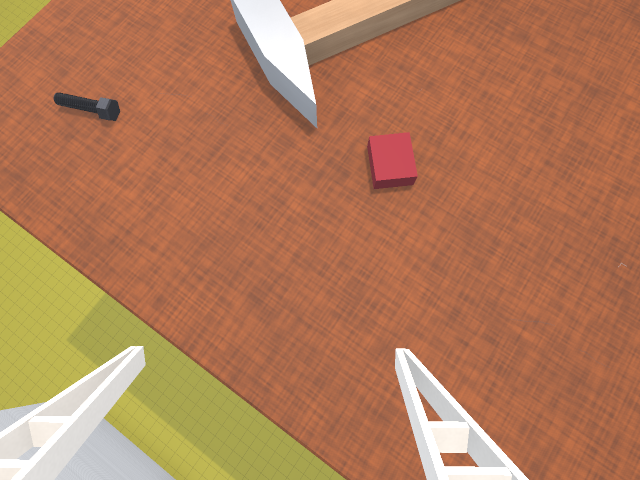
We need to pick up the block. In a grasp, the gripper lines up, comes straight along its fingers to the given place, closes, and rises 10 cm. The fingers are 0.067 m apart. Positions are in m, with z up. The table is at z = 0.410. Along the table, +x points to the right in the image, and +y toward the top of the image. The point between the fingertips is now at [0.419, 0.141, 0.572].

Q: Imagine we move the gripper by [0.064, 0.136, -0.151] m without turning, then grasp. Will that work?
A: Yes.
